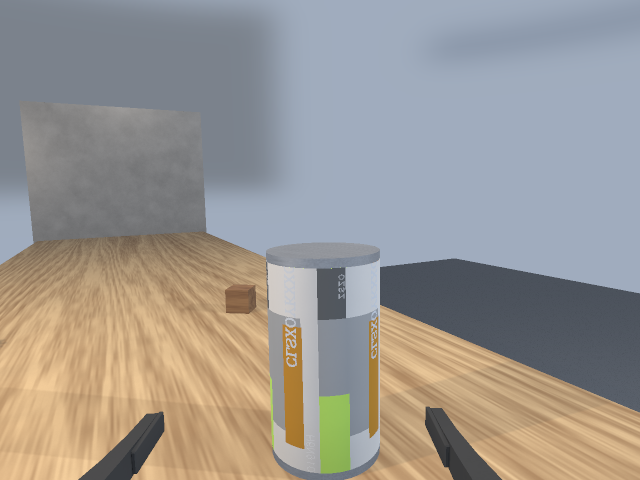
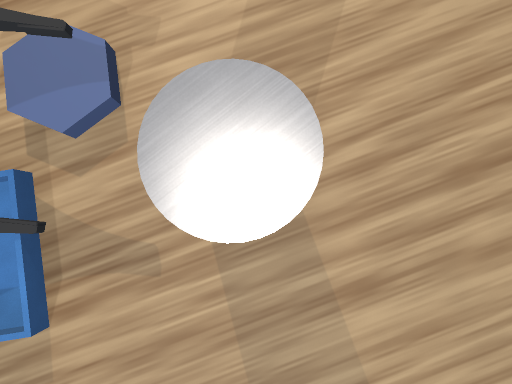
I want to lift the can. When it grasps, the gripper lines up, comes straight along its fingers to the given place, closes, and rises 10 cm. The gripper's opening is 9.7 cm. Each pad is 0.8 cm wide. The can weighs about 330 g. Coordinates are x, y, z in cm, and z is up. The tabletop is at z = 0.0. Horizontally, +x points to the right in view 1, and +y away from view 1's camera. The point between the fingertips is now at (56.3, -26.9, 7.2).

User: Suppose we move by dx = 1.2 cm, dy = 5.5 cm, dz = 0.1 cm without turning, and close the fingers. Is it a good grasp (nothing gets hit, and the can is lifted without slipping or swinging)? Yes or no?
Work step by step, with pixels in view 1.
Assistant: Open fingertips: (228, 357) and (421, 354)
Their height above the table: 7.4 cm
Way in: clear.
Between the pads: nothing. They close 0.7 cm short of it.
Answer: No
